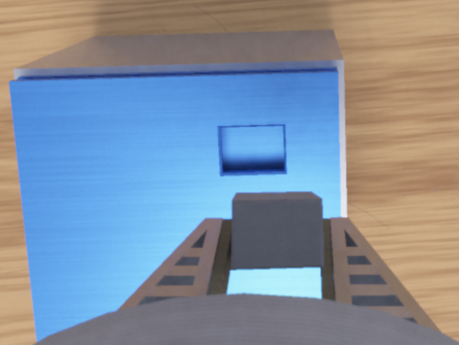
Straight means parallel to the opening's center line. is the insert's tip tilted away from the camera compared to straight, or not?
yes

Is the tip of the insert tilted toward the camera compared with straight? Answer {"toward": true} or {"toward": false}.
{"toward": false}

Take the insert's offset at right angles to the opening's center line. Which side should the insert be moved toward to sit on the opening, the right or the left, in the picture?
left

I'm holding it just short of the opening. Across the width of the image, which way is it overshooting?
To the right.

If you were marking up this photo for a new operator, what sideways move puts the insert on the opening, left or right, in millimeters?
Left, 9.2 mm

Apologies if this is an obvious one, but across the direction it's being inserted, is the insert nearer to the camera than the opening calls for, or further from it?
further

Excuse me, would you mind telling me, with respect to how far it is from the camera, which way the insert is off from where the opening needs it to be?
Too far from the camera

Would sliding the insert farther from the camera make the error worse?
Yes
